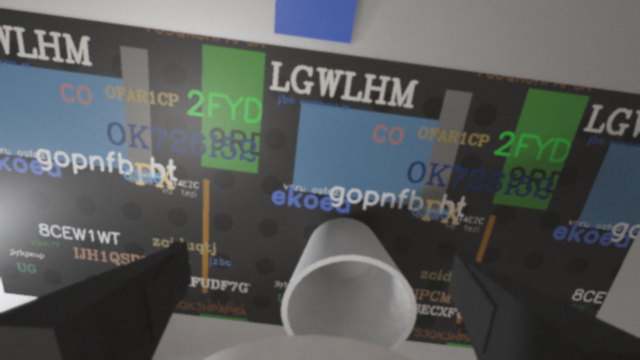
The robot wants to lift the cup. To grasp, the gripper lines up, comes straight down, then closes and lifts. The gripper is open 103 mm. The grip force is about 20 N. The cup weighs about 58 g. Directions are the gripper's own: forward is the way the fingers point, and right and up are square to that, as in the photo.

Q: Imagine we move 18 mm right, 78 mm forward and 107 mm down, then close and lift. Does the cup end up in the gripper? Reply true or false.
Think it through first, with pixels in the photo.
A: Open fingertips: (272, 330) and (414, 336)
Their height above the table: 46 mm
Way in: clear.
The fingers overlap it by 28 mm from their tips.
They meet a corner or a slope.
That's too steep for friction to hold.
Answer: false

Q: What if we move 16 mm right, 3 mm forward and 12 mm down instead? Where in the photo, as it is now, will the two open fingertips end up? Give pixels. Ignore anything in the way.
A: (234, 283) and (482, 293)

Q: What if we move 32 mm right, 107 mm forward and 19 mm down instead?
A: (296, 203) and (438, 208)
